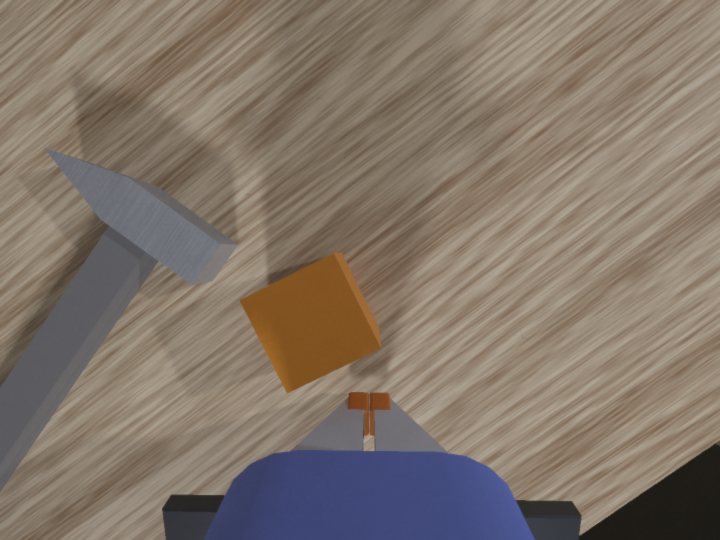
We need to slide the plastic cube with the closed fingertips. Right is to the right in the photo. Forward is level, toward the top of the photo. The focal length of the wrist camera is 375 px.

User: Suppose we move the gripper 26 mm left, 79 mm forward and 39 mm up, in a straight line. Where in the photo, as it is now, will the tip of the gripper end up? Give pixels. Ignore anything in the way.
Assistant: [292, 221]

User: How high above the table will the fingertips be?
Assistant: 48 mm

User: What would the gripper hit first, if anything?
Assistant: The plastic cube
